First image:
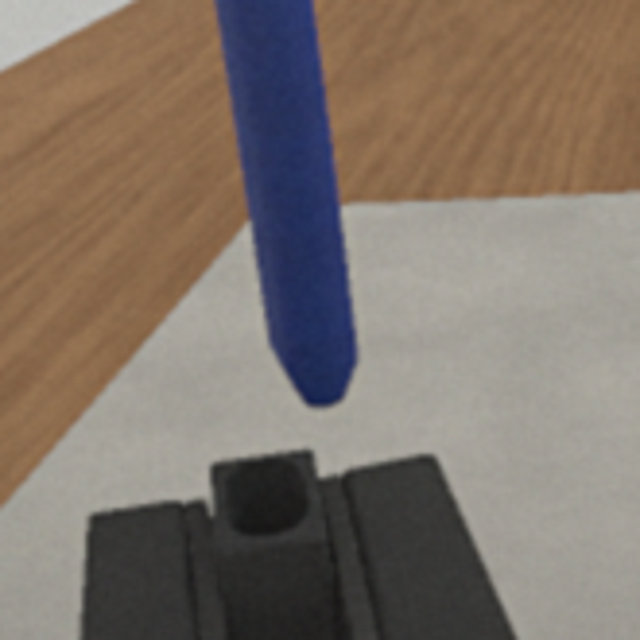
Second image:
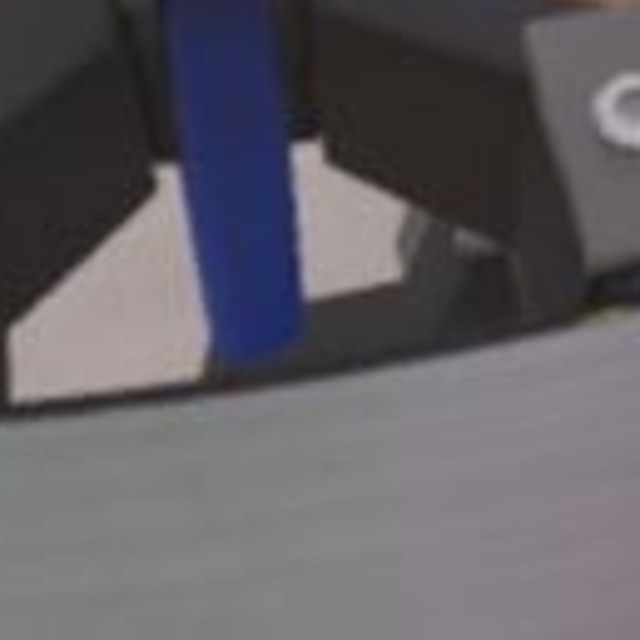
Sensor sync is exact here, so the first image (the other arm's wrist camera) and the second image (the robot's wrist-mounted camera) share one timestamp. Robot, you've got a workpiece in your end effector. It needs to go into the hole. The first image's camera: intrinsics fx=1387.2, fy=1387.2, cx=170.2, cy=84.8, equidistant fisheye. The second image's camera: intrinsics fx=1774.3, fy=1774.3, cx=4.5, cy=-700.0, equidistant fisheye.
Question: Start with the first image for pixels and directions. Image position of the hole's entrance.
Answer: (265, 496)
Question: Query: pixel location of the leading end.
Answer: (318, 389)
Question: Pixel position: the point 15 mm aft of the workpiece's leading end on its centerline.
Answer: (296, 231)
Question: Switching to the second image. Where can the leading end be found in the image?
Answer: (259, 343)
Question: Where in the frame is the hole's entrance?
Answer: (278, 423)
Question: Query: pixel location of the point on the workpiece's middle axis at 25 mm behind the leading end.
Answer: (245, 238)
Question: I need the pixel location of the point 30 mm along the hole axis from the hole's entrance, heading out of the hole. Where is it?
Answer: (262, 310)
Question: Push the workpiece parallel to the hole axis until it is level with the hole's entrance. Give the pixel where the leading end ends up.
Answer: (264, 378)
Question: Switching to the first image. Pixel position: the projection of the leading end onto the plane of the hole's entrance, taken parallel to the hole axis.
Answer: (331, 482)
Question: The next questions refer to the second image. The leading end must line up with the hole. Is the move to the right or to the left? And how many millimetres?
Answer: 0.8 mm right
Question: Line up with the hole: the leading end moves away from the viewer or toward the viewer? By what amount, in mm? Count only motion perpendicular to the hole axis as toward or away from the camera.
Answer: 5.9 mm toward
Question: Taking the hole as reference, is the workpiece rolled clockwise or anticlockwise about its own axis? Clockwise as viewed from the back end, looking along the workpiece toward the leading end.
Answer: Anticlockwise
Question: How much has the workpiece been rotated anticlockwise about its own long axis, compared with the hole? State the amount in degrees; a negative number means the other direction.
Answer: 14
